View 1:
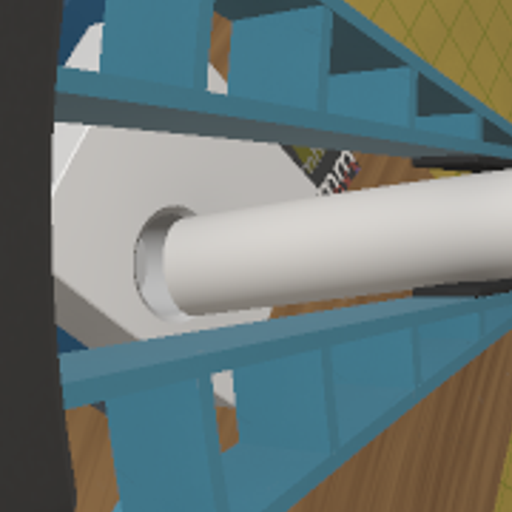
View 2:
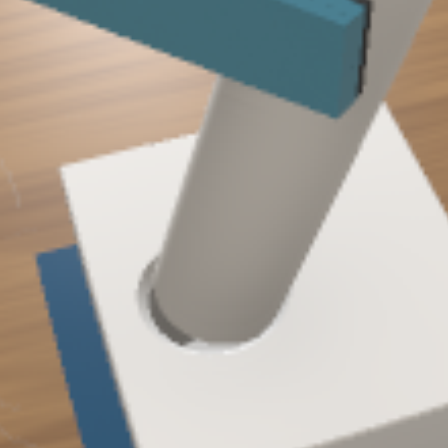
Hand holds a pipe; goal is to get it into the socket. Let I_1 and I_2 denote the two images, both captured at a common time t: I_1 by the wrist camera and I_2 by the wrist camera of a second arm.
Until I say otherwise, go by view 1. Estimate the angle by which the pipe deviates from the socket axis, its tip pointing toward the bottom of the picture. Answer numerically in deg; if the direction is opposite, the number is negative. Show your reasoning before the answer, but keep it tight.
Tip at (190, 267)
50 mm back along its center line: (382, 240)
If it were straight, that would be at (348, 268)
The difference has a component of 29.0 px toward the top of the picture
At about 5.21 px/mm, that's 29.0 / 5.21 = 5.6 mm
Its tail end leans asin(5.6 / 50) = 6° that way, so its tip points toward the bottom of the picture
Answer: 6
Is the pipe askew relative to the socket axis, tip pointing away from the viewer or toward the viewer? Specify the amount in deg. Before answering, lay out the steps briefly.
Tip at (190, 267)
50 mm back along its center line: (382, 240)
If it were straight, that would be at (348, 268)
The difference has a component of 42.5 px away from the viewer
At about 3.14 px/mm, that's 42.5 / 3.14 = 13.5 mm
Its tail end leans asin(13.5 / 50) = 16° that way, so its tip points toward the viewer
Answer: 16° toward
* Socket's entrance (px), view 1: (176, 264)
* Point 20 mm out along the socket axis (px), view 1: (230, 264)
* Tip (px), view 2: (217, 287)
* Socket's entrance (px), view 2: (213, 291)
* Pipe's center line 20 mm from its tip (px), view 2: (245, 219)
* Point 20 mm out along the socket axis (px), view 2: (203, 212)
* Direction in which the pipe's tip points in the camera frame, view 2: [-0.27, 0.66, 0.70]
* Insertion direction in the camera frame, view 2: [0.01, 0.75, 0.66]
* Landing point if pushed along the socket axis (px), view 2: (218, 299)
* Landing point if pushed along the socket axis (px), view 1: (181, 267)
